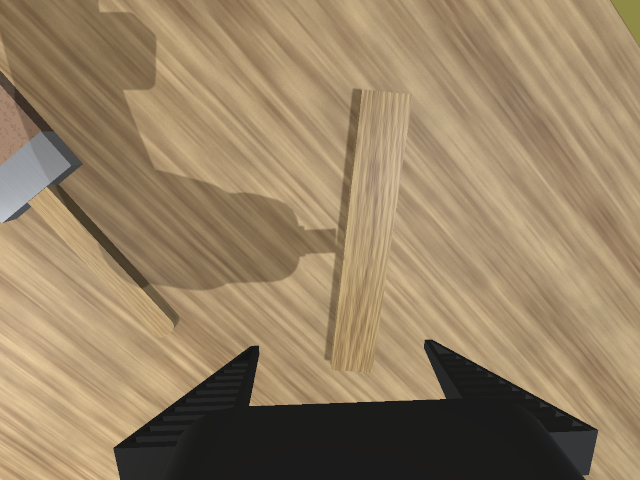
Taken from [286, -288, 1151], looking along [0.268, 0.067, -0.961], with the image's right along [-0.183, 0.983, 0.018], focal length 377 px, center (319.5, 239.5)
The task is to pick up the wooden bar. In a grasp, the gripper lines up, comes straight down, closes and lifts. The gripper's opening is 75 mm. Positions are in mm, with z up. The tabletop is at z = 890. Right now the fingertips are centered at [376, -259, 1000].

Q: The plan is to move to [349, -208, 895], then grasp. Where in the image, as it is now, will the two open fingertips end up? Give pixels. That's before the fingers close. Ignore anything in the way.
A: [355, 245] and [460, 242]

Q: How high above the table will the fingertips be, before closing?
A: 5 mm

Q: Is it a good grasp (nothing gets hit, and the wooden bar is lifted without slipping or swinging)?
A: No.
